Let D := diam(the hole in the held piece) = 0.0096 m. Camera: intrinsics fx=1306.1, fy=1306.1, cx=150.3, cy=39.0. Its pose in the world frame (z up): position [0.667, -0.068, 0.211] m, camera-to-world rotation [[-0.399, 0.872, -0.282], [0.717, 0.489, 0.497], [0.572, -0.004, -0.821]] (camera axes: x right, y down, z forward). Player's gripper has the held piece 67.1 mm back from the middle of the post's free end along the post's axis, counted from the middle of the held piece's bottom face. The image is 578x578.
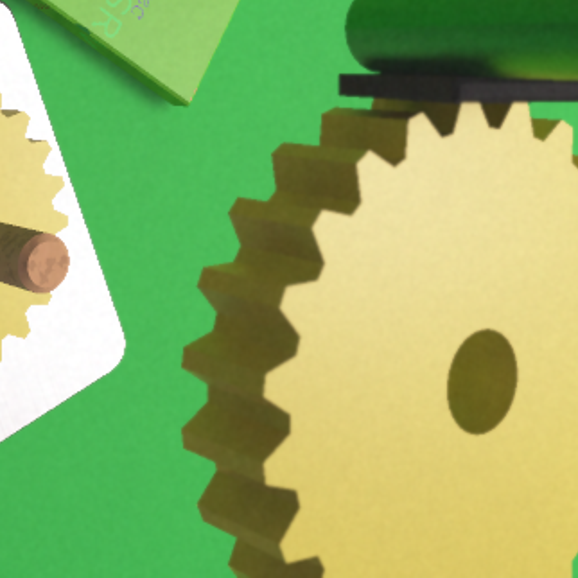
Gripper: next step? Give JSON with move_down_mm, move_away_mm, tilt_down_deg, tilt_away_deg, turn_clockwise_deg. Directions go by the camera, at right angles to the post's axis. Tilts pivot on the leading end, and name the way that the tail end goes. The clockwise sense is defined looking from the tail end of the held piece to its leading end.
{"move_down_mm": 0.1, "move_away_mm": 0.0, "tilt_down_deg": 0, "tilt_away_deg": 0, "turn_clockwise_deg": 0}
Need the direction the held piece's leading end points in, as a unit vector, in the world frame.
[-0.01, 0.00, -1.00]
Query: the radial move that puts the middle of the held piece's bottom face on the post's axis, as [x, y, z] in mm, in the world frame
[0.1, 0.1, 0.0]
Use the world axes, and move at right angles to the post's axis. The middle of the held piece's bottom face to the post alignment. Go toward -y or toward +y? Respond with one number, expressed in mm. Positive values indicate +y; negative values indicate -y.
0.1
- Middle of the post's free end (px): [47, 264]
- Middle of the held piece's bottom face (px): [394, 356]
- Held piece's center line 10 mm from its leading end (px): [472, 378]
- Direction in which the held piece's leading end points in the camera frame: [-0.57, 0.00, 0.82]
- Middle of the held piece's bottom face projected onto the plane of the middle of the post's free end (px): [47, 263]
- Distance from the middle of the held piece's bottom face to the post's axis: 0.1 mm
